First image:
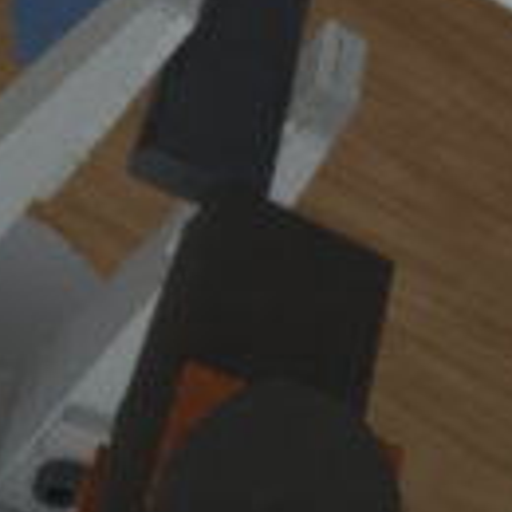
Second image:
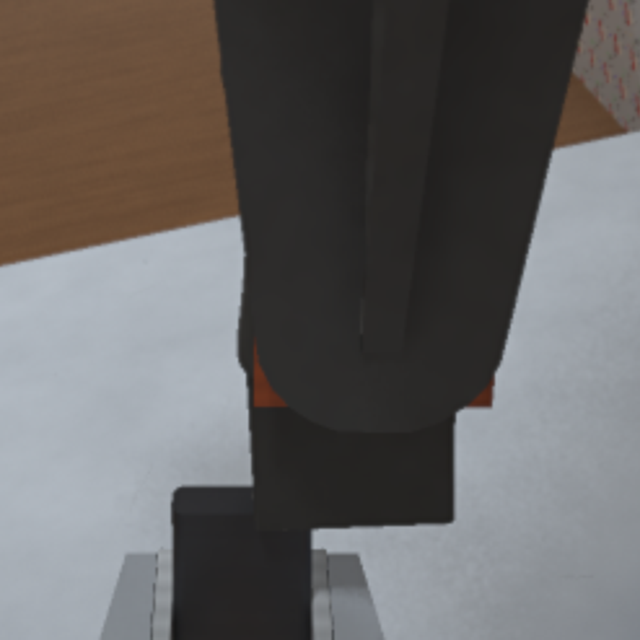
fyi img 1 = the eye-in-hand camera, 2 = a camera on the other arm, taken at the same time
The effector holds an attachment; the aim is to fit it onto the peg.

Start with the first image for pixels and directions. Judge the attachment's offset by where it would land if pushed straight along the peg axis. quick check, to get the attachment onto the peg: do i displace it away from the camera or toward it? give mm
toward the camera, 4 mm
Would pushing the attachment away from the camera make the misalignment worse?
Yes
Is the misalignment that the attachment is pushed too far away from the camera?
Yes
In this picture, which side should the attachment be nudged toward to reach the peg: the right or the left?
It should be nudged toward the left.
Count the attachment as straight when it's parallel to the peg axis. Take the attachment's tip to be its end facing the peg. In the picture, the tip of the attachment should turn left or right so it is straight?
left
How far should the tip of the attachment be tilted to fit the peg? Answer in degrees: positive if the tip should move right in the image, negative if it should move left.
-4°
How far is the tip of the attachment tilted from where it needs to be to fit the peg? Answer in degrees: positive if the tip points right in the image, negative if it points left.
+4°
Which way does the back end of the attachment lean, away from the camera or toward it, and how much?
Away from the camera, 4 degrees.
